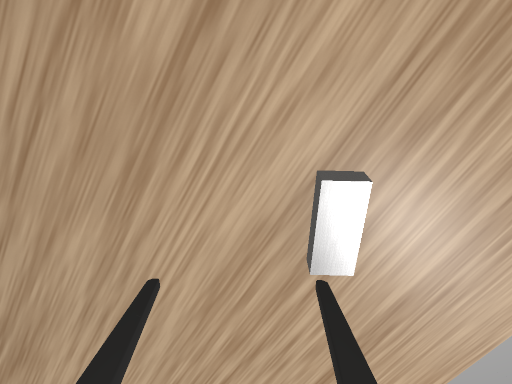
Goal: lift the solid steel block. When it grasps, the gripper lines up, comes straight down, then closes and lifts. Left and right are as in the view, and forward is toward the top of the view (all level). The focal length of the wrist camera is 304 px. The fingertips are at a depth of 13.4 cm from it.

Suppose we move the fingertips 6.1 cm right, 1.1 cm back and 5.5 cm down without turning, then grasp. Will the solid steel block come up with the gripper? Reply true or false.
false
